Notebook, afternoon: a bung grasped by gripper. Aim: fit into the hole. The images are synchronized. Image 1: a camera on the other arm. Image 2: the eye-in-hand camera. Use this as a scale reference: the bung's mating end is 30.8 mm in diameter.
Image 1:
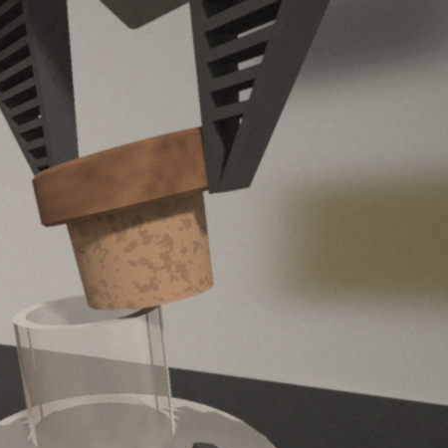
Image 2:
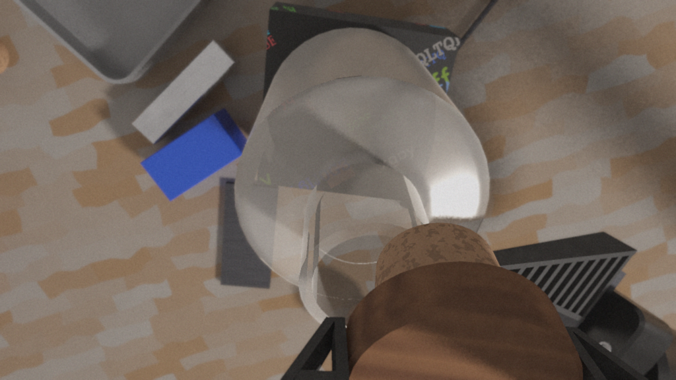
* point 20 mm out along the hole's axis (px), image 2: (379, 344)
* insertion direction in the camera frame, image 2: [-0.01, -0.47, 0.88]
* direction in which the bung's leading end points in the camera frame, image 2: [0.05, -0.51, 0.86]
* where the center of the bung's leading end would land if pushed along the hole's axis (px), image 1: (149, 305)
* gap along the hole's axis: 3.1 mm
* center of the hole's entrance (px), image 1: (84, 308)
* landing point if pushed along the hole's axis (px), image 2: (432, 263)
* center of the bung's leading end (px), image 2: (434, 271)
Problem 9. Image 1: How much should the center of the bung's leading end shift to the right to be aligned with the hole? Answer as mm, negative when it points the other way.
-15.9
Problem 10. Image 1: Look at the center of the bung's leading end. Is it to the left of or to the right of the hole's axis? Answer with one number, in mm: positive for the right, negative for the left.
15.9
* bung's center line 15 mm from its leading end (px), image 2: (444, 316)
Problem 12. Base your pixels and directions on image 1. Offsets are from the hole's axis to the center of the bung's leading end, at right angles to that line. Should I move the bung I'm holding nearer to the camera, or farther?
I should move it farther.
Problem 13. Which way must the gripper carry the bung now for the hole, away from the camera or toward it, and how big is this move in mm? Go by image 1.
Away from the camera, 4.3 mm.
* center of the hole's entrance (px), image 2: (372, 285)
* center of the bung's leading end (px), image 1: (147, 293)
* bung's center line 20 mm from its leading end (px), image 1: (132, 212)
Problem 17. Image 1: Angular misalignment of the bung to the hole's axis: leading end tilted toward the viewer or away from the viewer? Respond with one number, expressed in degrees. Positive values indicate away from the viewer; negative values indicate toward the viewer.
-1
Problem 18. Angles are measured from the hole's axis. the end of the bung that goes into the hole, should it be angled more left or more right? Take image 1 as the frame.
left
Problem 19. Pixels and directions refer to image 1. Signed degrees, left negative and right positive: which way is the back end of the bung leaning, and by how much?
-4°
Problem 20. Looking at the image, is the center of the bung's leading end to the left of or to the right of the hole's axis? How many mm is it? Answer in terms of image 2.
16.2 mm right
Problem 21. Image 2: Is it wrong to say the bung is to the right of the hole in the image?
No
